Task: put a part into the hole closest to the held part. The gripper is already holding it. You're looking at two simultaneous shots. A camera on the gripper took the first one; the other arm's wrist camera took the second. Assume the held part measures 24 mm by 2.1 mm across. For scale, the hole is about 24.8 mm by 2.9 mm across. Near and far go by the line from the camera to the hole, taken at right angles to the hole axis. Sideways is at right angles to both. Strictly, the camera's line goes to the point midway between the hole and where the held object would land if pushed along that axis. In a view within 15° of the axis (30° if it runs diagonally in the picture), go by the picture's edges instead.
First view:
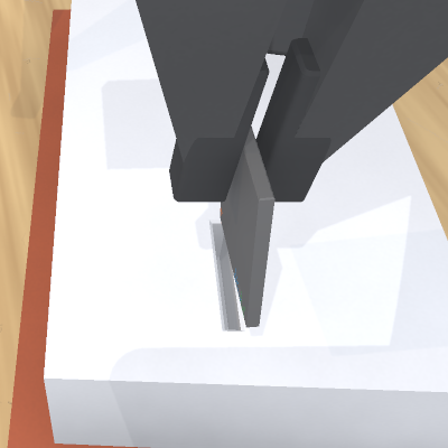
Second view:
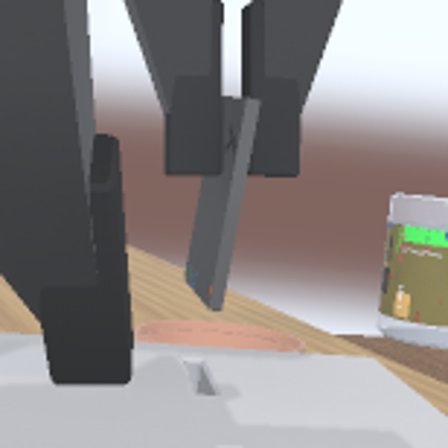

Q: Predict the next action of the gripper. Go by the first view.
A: Tilt the part's upper end 5° right, pivoting on its bottom. Turn it 4° clockwise, as seen from its upper end. Move the part 2.0 mm left and 6.7 mm away from the camera. Then push it straight in.
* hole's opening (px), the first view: (225, 271)
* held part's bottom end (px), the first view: (238, 268)
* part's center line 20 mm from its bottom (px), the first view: (243, 193)
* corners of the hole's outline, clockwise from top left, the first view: (212, 221), (226, 221), (241, 328), (225, 328)
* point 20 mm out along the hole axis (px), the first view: (239, 208)
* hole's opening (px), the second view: (199, 374)
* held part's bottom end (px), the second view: (201, 295)
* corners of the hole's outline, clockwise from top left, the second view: (183, 357), (200, 358), (218, 394), (198, 393)
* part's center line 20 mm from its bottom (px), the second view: (223, 172)
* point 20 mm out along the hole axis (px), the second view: (211, 247)
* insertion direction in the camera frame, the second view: [-0.09, 0.98, 0.17]
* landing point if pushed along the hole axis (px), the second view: (195, 365)
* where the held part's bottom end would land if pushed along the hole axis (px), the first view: (229, 302)
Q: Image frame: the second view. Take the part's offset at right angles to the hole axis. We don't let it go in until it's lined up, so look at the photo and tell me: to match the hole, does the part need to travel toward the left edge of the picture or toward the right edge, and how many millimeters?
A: Toward the right edge, 0.8 mm
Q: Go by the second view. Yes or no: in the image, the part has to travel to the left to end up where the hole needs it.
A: No
